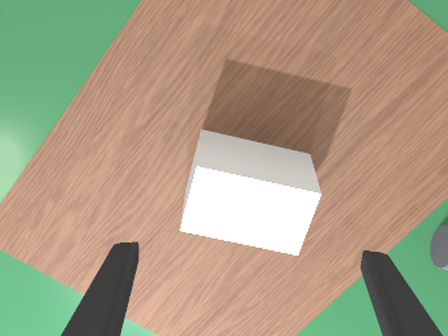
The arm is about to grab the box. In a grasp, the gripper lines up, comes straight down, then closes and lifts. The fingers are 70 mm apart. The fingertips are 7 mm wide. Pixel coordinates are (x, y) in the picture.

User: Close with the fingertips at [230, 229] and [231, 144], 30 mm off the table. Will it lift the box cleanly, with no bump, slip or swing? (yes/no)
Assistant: yes
